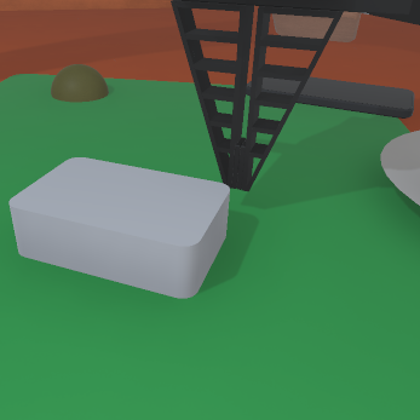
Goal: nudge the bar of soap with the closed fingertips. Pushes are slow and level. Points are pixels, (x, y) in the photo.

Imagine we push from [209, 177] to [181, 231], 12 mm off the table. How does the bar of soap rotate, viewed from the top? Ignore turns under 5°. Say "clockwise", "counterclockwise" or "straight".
clockwise
